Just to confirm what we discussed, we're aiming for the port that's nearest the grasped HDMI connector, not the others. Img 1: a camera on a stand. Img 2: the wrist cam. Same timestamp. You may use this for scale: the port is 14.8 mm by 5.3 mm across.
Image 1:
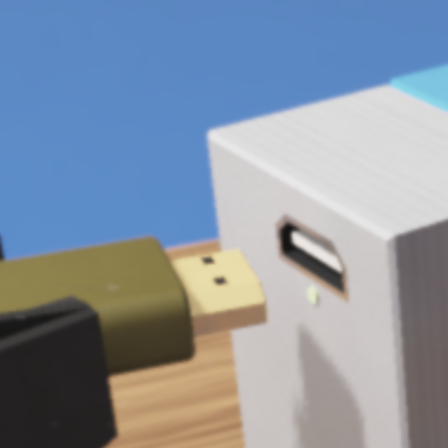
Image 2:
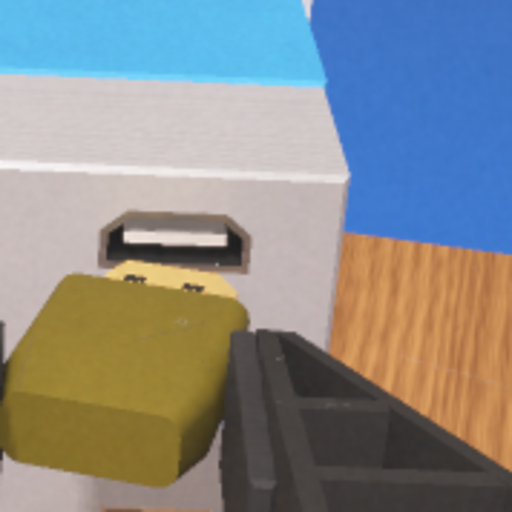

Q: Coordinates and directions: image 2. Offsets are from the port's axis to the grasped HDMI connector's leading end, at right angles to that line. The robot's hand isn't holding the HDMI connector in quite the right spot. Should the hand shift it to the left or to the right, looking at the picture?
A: It should shift it to the right.

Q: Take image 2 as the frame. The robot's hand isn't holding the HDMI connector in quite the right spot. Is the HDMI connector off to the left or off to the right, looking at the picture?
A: It's off to the left.

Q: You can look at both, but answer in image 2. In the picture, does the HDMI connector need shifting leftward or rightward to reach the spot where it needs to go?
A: It needs shifting rightward.

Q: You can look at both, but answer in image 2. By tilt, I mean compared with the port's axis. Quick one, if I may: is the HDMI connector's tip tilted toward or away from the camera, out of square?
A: Away

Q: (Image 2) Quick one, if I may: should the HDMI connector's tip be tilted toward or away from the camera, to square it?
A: Toward

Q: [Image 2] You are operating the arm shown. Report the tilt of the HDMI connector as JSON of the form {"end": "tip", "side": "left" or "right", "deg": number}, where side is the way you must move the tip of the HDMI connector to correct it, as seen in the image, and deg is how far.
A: {"end": "tip", "side": "left", "deg": 14}

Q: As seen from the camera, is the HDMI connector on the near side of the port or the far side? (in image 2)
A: far

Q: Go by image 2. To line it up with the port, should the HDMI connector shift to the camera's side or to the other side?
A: the camera's side
